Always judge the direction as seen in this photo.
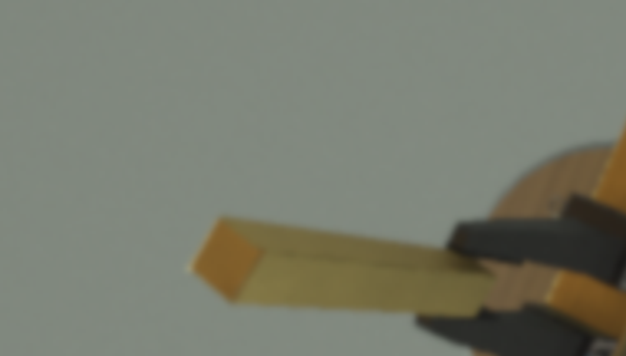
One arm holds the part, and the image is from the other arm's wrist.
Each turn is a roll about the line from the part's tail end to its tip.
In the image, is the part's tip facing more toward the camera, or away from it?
toward
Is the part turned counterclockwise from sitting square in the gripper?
no
